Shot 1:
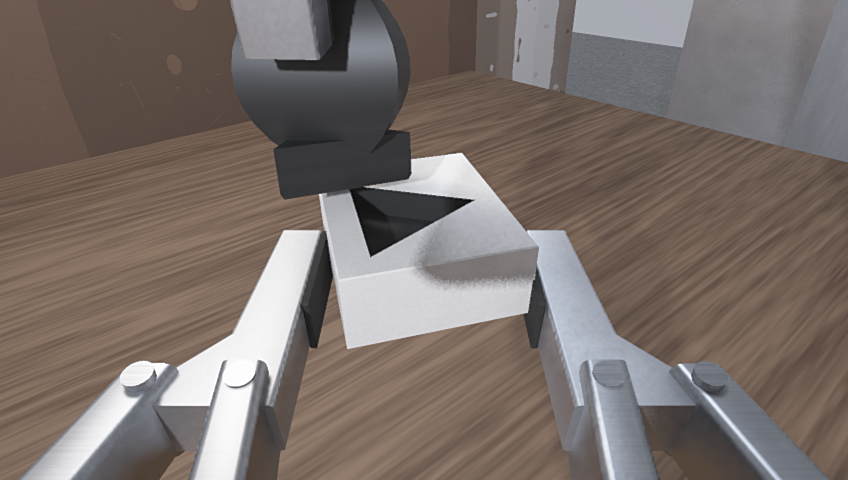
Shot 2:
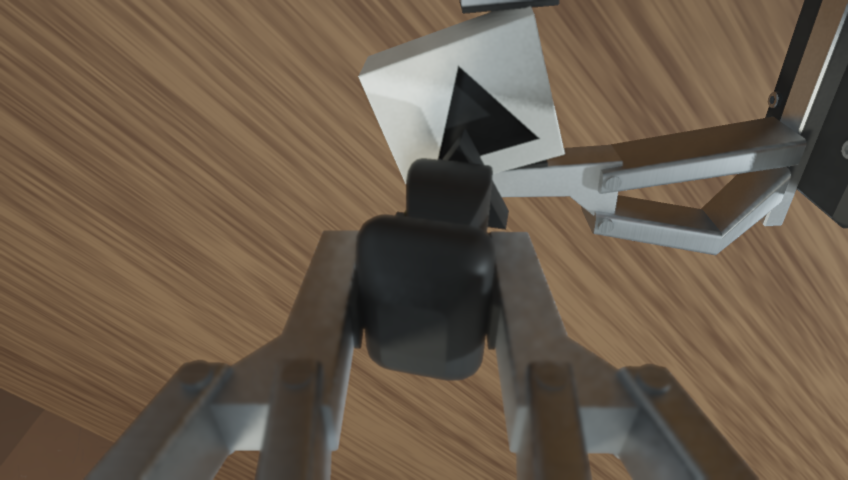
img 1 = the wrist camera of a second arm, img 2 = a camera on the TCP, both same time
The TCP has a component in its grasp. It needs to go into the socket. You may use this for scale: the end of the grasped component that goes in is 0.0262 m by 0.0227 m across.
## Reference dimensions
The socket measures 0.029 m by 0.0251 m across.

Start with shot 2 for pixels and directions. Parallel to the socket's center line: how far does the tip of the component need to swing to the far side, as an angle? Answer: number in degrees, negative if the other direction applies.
1

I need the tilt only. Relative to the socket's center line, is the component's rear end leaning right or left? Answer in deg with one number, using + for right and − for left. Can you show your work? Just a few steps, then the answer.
Tip at (462, 178)
50 mm back along its center line: (420, 317)
If it were straight, that would be at (463, 315)
The difference has a component of 44.2 px left
At about 5.34 px/mm, that's 44.2 / 5.34 = 8.3 mm
Its rear end leans asin(8.3 / 50) = 10° that way, so its tip points right
=> -10

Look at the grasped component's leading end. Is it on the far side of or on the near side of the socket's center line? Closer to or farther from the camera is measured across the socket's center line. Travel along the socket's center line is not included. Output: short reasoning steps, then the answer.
Shot 2: tip at (462, 178), socket at (477, 126)
Shot 1: tip at (339, 179), socket at (398, 211)
Let g be the gap along the axis, d the offset away from shot 2's camera, and s the offset to the right in shot 2
s ≈ -4.3 mm
In shot 2 it looks 13.0 mm out along the axis: 0.42 g + 0.91 d + 0.04 s = 13.0
In shot 1 it looks 7.0 mm out along the axis: 0.86 g + 0.03 d - 0.5 s = 7.0
Solving: g = 5.2 mm, d = 12.1 mm
=> far side

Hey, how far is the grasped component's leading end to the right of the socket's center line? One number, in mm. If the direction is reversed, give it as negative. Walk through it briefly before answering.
Tip at (462, 178), socket at (477, 126)
Gap along the axis ≈ 5.2 mm
Pushed straight in, it lands at (462, 169)
Its miss has a component of 16.3 px left
Scale that way ≈ 3.79 px/mm
Offset = 16.3 / 3.79 = 4.3 mm
=> -4.3

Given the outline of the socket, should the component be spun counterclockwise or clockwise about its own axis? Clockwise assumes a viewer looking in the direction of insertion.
counterclockwise

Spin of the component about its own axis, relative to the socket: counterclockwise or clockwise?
clockwise
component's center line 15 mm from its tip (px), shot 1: (331, 105)
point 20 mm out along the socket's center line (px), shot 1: (393, 116)
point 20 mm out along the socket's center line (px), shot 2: (480, 164)
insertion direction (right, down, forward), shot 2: [0.06, -0.60, 0.79]
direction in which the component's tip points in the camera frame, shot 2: [0.22, -0.61, 0.76]
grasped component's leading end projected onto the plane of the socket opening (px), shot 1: (341, 201)

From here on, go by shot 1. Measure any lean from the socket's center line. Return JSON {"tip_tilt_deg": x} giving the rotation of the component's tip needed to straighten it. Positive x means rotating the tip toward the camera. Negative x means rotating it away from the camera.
{"tip_tilt_deg": -10}

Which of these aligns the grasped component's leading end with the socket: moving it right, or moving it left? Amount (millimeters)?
11.5 mm right
